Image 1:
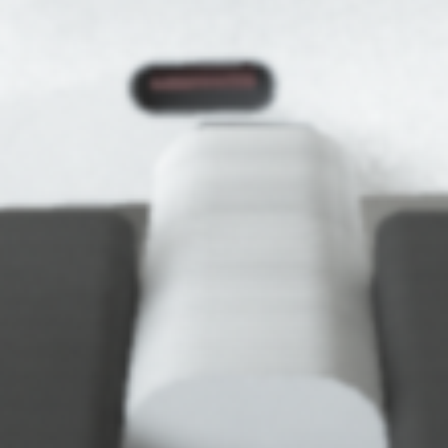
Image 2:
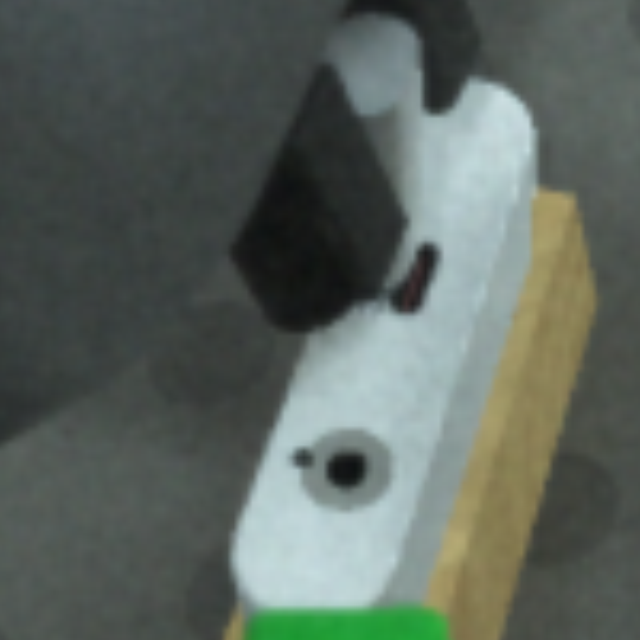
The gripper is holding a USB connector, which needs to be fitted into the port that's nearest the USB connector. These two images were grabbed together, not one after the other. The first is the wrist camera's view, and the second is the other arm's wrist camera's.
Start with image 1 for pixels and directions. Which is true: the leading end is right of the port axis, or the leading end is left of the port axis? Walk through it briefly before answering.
Leading end at [256, 138], port at [203, 87]
Gap along the axis ≈ 2.7 mm
Pushed straight in, it lands at [256, 121]
Its miss has a component of 54.6 px right
Scale that way ≈ 15.72 px/mm
Offset = 54.6 / 15.72 = 3.5 mm
Answer: right

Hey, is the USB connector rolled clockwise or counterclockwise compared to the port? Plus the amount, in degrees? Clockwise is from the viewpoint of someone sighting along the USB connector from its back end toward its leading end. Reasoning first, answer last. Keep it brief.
Across its leading end, its midline runs from [191, 138] to [322, 138]
Matched to the port, that would run from [191, 140] to [322, 136]
So it's rolled about 2° clockwise
Answer: clockwise, 2 degrees

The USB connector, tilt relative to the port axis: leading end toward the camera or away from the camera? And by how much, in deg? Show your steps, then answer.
If it were straight, the USB connector would be seen about 24° from end-on
It's seen about 23° from end-on
Its back end leans 24 - 23 = 1° toward the camera, so its leading end points away from the camera
Answer: away, 1 degree
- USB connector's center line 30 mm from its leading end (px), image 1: [255, 392]
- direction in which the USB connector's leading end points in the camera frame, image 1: [0.00, -0.50, 0.87]
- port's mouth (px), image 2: [413, 278]
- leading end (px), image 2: [379, 284]
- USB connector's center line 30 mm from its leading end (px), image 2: [367, 99]
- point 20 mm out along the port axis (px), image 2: [406, 160]
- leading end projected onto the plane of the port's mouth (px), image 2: [380, 299]

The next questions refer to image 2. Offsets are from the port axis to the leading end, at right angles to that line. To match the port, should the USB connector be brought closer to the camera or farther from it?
Farther

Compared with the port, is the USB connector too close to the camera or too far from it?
Too close

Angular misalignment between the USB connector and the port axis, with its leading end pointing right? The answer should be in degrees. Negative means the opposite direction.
-1
